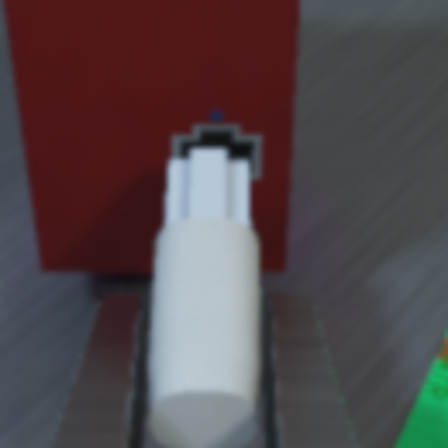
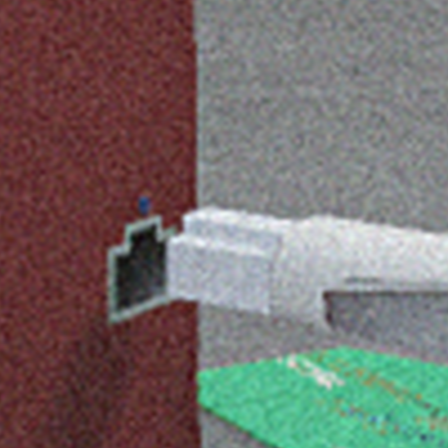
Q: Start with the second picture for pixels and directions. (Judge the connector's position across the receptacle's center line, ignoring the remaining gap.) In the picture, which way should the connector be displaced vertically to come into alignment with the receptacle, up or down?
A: Down
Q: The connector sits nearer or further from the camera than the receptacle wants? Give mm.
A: Nearer, 2 mm.
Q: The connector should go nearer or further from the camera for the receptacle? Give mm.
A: Further, 2 mm.
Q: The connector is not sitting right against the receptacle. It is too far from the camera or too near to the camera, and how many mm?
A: Too near to the camera, by 2 mm.
